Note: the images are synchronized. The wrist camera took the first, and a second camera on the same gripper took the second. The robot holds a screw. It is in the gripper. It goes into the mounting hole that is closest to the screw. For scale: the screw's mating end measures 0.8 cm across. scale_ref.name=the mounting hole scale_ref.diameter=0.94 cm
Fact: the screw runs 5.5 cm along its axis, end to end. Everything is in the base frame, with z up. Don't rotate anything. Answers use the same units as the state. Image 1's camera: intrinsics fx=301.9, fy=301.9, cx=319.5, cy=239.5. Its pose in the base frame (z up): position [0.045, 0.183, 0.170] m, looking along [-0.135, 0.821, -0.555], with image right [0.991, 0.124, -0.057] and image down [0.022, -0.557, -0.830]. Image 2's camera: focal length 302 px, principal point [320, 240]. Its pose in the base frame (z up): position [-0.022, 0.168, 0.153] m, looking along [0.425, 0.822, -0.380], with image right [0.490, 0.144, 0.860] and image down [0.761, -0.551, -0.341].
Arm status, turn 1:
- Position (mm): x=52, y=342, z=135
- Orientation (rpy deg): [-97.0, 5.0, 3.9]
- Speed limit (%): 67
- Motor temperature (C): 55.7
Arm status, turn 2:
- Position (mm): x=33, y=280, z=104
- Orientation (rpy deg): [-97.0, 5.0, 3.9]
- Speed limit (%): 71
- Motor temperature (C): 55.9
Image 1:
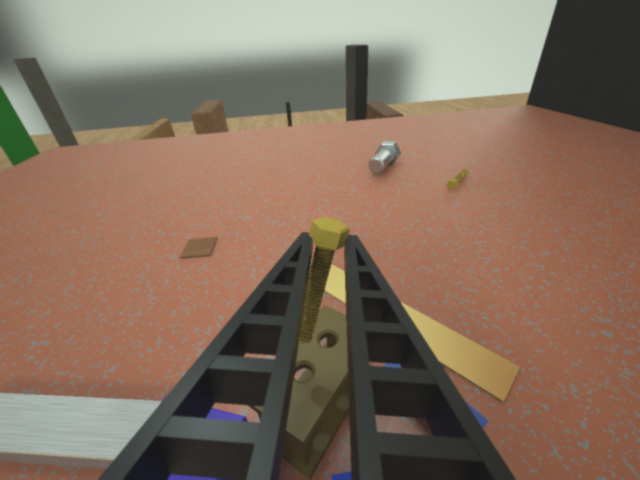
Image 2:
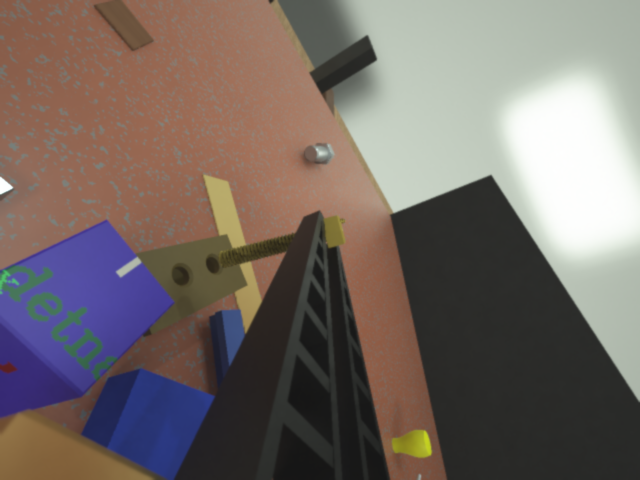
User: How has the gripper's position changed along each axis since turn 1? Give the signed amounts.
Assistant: x=-19, y=-62, z=-31
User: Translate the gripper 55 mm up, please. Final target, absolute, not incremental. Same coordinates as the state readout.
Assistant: x=33, y=280, z=159
